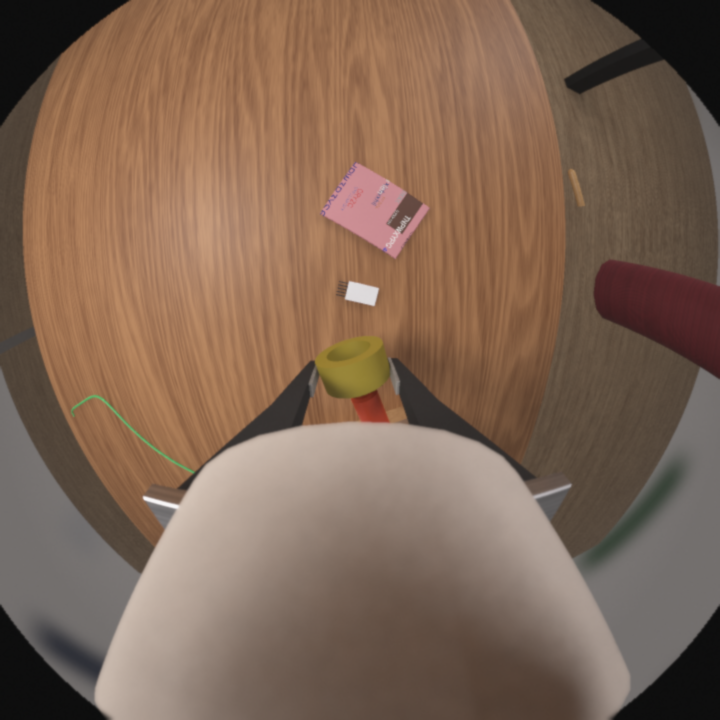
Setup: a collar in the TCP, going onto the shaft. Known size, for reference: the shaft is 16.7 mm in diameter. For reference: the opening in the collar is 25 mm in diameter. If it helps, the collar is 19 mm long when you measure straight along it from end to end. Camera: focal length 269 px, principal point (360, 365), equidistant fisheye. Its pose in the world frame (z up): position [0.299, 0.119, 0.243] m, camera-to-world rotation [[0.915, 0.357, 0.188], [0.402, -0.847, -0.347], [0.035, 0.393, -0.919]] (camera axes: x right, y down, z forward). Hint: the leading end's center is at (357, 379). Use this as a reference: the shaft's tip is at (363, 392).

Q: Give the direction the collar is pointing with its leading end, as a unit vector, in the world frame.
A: [0.64, -0.77, -0.02]

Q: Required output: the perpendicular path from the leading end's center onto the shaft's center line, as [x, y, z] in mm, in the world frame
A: [-0.1, -0.1, 0.2]

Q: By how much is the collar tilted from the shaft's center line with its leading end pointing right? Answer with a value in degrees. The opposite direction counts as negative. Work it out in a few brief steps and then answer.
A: Leading end at (357, 379)
10 mm back along its center line: (352, 364)
If it were straight, that would be at (351, 364)
The difference has a component of 1.3 px right
At about 1.79 px/mm, that's 1.3 / 1.79 = 0.7 mm
Its rear end leans asin(0.7 / 10) = 4° that way, so its leading end points left
So: -4

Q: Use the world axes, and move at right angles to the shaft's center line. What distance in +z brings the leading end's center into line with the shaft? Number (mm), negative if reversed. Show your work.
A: Move right ≈ -0.1 mm, along [0.71, 0.69, -0.15]
Move away from the camera ≈ -0.2 mm, along [-0.10, -0.10, -0.99]
z: -0.1 × -0.15 + -0.2 × -0.99 = 0.2 mm
So: 0.2
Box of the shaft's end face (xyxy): [352, 386, 373, 399]
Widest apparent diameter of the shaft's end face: 23 px
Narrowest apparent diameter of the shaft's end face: 11 px
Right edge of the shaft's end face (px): (373, 388)
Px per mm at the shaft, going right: 1.7
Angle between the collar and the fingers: 86°

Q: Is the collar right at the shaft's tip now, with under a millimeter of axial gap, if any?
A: No
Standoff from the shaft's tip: 9.1 mm
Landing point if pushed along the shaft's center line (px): (363, 392)
